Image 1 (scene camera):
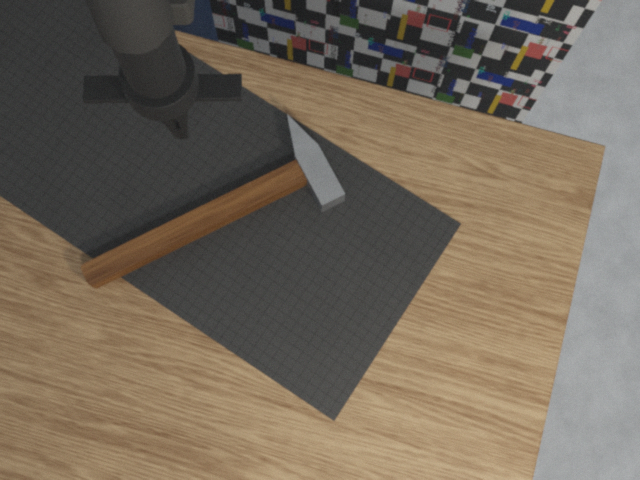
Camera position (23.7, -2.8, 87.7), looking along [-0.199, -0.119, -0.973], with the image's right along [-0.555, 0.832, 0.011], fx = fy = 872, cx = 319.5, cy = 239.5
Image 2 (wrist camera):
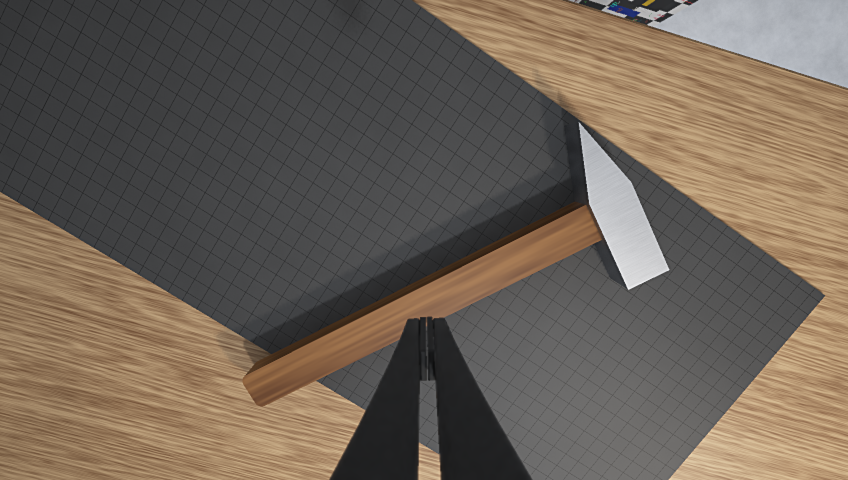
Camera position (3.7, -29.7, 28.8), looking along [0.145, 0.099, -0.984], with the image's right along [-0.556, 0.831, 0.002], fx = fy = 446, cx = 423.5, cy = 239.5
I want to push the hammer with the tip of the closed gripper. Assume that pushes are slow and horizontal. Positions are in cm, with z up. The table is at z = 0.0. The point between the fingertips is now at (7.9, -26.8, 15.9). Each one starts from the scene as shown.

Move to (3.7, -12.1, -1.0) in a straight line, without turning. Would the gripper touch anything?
Yes.

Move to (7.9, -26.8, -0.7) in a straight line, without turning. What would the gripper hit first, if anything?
The table

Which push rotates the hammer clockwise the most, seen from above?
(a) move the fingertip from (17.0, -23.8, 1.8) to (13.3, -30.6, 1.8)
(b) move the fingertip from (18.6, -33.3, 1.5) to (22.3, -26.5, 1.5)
(a)

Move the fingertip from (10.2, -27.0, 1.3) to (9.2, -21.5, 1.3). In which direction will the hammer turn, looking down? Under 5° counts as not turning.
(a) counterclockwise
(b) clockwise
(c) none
a

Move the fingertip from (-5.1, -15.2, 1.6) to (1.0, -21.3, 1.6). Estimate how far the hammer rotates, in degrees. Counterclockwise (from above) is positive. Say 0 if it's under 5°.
30

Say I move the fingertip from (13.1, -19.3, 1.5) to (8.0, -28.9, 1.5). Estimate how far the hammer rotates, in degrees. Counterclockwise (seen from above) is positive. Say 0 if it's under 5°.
-31

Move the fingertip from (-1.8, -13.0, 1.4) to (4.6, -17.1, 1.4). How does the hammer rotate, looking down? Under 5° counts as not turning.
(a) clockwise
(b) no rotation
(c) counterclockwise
a

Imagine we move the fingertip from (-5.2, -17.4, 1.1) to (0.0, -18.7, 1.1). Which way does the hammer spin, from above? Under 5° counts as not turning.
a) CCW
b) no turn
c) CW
b

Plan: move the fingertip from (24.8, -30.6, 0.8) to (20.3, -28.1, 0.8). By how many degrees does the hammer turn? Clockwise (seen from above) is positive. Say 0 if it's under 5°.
0

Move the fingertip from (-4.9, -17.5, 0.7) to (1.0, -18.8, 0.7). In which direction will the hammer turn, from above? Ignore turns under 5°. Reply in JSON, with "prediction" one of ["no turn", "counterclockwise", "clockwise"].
{"prediction": "no turn"}

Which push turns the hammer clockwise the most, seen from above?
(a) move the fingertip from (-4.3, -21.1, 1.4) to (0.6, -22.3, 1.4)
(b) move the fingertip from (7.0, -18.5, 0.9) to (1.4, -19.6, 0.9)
(b)

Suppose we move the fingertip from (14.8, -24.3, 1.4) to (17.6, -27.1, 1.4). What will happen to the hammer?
It slides along with almost no turn.
